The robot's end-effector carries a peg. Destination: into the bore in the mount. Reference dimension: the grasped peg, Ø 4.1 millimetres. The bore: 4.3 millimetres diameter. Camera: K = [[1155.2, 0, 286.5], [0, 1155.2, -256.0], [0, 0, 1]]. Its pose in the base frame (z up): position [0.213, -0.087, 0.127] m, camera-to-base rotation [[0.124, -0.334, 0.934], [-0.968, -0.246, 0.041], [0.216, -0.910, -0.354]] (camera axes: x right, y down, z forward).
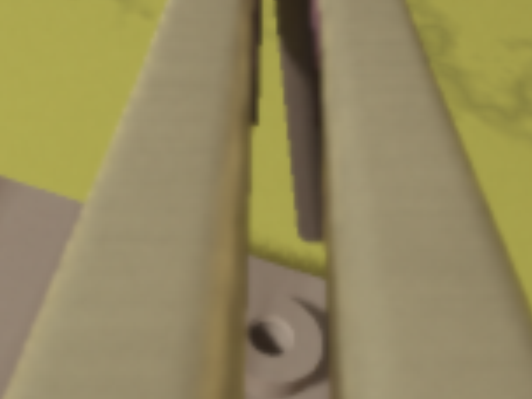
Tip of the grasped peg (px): (315, 230)
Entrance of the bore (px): (270, 335)
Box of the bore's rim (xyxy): [251, 318, 290, 352]
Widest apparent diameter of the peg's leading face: 38 px
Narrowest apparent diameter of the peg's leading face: 26 px
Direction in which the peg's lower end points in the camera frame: [0.09, 0.95, 0.30]
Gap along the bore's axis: 11.9 mm
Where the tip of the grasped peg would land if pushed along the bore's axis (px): (291, 311)
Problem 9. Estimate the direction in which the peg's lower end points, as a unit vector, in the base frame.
[-0.03, -0.30, -0.95]
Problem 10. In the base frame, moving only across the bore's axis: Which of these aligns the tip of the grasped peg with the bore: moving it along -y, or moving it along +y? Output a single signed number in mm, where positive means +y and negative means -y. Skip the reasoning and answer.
1.9
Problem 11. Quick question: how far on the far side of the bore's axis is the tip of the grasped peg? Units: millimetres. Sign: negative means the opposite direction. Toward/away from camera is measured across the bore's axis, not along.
4.0
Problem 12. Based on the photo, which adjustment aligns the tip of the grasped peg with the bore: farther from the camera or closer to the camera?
Closer
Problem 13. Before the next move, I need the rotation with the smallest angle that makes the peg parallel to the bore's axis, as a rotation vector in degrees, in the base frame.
[18, -2, 0]
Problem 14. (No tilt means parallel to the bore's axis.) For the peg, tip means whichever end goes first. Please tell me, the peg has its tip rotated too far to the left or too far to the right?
Too far to the right.
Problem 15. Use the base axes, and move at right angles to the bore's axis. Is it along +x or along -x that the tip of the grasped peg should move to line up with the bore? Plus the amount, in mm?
-x, 3.8 mm
